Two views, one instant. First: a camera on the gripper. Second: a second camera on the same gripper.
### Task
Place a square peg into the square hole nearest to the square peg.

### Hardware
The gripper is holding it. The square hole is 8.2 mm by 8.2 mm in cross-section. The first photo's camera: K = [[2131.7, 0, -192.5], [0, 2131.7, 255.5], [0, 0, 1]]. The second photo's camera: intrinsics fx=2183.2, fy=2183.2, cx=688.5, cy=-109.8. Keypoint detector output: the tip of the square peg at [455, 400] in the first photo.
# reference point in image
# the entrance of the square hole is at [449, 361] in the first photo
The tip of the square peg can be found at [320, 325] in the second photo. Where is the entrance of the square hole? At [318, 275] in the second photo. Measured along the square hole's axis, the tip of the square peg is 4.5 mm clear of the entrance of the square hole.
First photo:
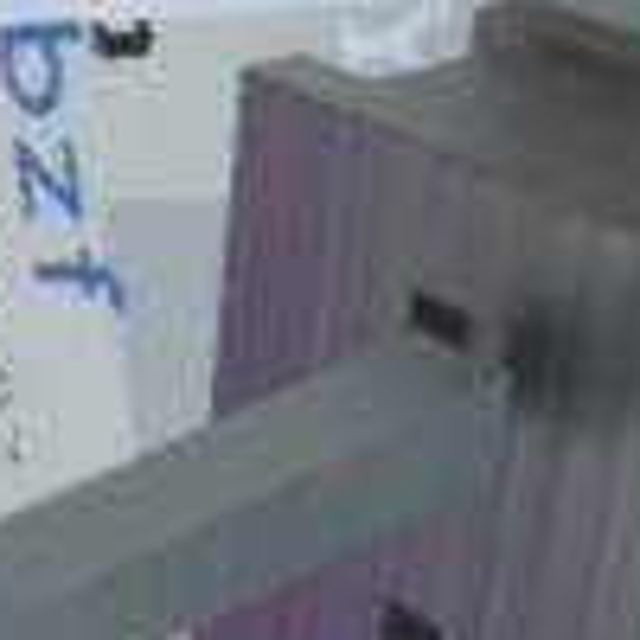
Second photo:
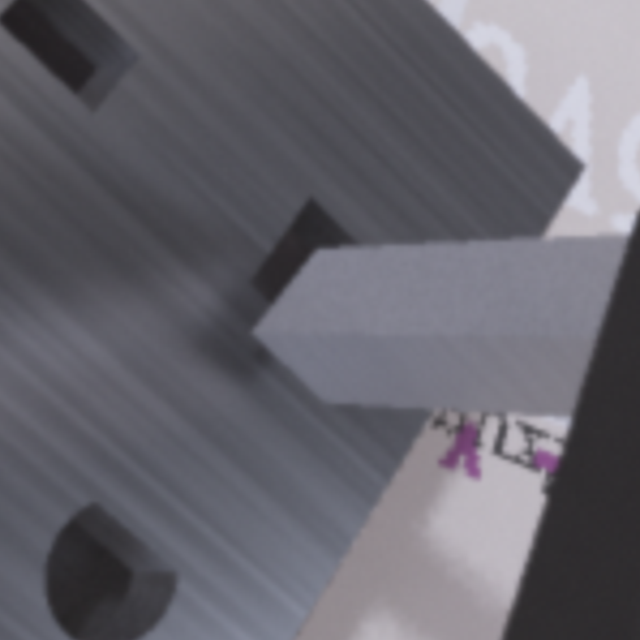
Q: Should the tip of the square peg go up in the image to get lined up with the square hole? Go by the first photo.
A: Yes
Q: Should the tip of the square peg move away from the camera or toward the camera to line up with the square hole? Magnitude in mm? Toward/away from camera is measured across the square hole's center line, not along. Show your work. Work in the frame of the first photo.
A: The first photo: tip at [455, 400], square hole at [449, 361]
The second photo: tip at [320, 325], square hole at [318, 275]
Let g be the gap along the axis, d the offset away from the first photo's camera, and s the offset downward in the first photo
s ≈ 2.6 mm
In the first photo it looks 0.5 mm out along the axis: 0.72 g + 0.69 d - 0.01 s = 0.5
In the second photo it looks 3.5 mm across the axis (down is positive): -0.99 d - 0.14 s = 3.5
Solving: g = 4.5 mm, d = -3.9 mm
So: 3.9 mm away
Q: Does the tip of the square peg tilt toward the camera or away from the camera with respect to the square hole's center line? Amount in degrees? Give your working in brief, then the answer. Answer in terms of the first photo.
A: If it were straight, the square peg would be seen about 46° from end-on
It's seen about 43° from end-on
Its back end leans 46 - 43 = 3° toward the camera, so its tip points away from the camera
So: 3° away
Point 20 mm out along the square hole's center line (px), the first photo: [232, 437]
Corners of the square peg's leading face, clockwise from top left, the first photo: [417, 329], [511, 373], [494, 472], [403, 425]
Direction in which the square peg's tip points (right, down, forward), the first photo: [0.79, -0.27, 0.55]
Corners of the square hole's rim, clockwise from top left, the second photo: [310, 196], [384, 267], [325, 355], [248, 283]
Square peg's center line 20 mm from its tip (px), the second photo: [469, 326]
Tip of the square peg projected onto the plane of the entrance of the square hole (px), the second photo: [287, 329]
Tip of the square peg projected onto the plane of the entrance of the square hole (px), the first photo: [502, 383]
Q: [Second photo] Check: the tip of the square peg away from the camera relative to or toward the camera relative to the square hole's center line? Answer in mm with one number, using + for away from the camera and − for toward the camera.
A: -3.0
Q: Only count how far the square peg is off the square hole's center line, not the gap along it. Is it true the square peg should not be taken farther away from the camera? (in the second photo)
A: No
